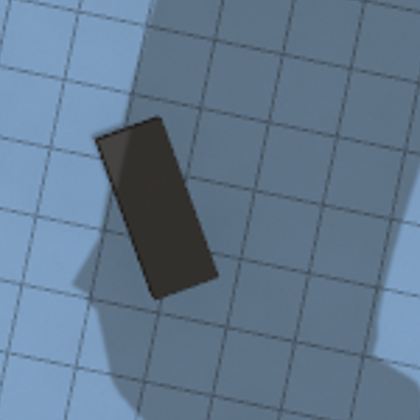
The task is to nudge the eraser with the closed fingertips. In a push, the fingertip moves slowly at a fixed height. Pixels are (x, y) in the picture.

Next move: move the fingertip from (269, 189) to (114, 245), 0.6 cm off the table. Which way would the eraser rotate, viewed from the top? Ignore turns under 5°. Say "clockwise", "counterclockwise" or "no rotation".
clockwise
